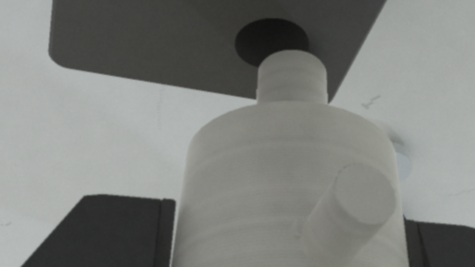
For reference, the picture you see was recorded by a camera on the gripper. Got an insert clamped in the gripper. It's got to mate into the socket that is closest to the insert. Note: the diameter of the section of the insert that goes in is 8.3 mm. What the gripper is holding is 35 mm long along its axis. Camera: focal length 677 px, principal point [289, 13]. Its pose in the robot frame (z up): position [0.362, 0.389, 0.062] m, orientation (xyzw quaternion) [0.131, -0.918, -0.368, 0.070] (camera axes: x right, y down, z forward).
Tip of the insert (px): [292, 71]
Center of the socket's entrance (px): [271, 44]
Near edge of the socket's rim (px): [270, 17]
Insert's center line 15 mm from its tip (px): [290, 179]
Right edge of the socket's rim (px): [309, 43]
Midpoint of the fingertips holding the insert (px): [288, 219]
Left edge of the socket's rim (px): [234, 45]
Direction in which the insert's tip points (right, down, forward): [0.01, -0.71, 0.70]
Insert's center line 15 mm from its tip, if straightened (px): [297, 177]
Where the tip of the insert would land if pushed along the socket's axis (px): [291, 62]
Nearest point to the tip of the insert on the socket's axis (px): [271, 53]
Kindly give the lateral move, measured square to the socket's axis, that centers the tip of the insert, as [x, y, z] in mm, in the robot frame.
[3.3, -2.5, 0.0]
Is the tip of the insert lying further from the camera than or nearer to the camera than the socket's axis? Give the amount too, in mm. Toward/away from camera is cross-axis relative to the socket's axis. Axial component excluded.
3.4 mm further
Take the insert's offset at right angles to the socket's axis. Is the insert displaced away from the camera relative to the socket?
Yes
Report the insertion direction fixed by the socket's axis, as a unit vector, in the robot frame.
[0.00, 0.00, -1.00]
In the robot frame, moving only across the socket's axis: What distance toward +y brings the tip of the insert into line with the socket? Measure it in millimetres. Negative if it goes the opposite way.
-2.5
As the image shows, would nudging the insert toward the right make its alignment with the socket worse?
Yes
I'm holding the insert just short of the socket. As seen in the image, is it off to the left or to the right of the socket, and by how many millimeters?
To the right, 2.4 mm
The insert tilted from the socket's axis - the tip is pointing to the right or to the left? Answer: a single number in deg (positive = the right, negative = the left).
3
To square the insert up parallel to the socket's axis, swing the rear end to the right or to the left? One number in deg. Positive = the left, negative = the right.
-3
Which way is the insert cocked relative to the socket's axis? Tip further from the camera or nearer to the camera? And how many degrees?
1 degree nearer
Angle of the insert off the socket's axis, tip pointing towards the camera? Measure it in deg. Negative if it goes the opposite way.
1
